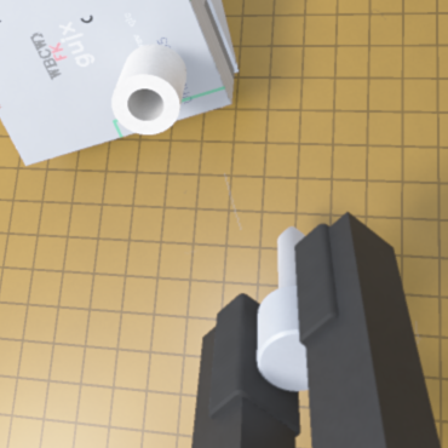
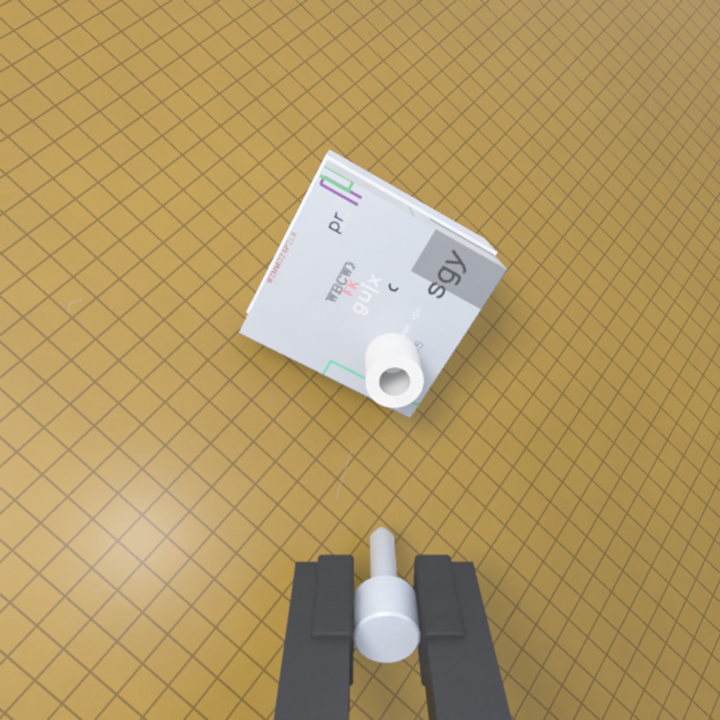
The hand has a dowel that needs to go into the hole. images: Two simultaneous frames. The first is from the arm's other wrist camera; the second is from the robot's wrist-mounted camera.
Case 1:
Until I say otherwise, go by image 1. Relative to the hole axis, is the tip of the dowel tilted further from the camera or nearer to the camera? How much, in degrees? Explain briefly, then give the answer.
If it were straight, the dowel would be seen about 38° from end-on
It's seen about 38° from end-on
Its rear end leans 38 - 38 = 0°
Answer: 0°
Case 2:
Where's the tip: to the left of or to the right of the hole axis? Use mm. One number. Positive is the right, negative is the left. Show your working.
Tip at [291, 230], hole at [145, 104]
Gap along the axis ≈ 0.1 mm
Pushed straight in, it lands at [291, 230]
Its miss has a component of 157.3 px to the right
Scale that way ≈ 4.6 px/mm
Offset = 157.3 / 4.6 = 34.2 mm
Answer: 34.2
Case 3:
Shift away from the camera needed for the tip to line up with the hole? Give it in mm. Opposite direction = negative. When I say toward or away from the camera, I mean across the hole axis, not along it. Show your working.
Image 1: tip at [291, 230], hole at [145, 104]
Image 2: tip at [381, 530], hole at [394, 381]
Let g be the gap along the axis, d the offset away from image 1's camera, and s the offset to the right in image 1
s ≈ 34.2 mm
In image 1 it looks 18.0 mm out along the axis: 0.5 g + 0.85 d - 0.18 s = 18.0
In image 2 it looks -8.5 mm across the axis (right is positive): -0.88 d + 0.48 s = -8.5
Solving: g = 0.2 mm, d = 28.3 mm
Answer: -28.3
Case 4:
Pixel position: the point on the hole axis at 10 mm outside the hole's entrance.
[138, 129]
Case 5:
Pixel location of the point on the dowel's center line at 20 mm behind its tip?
[294, 293]
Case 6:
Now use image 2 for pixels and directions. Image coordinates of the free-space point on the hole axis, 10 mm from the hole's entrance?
[396, 399]
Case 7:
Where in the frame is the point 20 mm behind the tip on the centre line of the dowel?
[384, 582]
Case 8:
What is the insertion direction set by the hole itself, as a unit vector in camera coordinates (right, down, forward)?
[0.00, -0.38, 0.92]
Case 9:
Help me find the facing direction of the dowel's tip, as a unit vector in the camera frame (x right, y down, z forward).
[0.00, -0.38, 0.92]
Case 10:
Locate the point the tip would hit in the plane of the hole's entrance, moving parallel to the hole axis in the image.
[381, 530]
